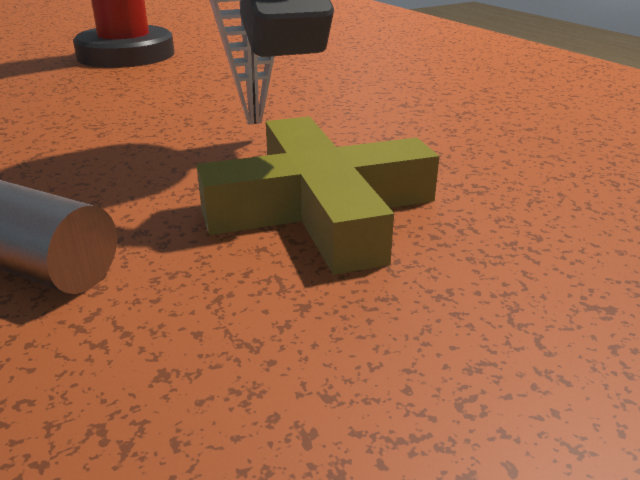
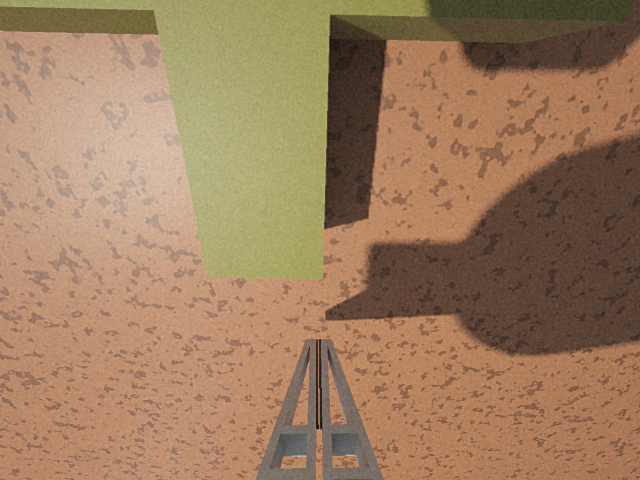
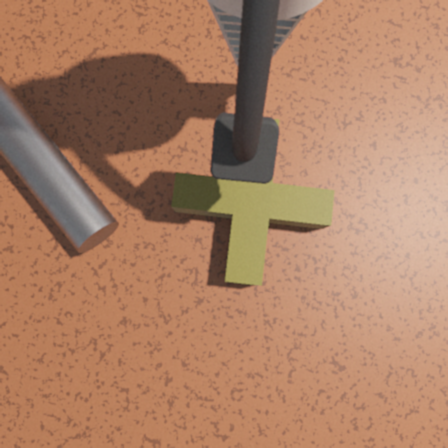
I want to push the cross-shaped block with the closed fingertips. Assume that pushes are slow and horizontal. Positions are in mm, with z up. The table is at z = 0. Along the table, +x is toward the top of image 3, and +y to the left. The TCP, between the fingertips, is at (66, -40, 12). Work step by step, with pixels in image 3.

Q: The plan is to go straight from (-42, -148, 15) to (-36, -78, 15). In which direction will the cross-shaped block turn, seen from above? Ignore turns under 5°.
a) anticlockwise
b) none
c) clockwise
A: Center of mass: (251, 201)
Path: (394, 212) to (299, 204)
The line of the push goes through the center of mass.
That leaves almost no lever to turn it.
Answer: b
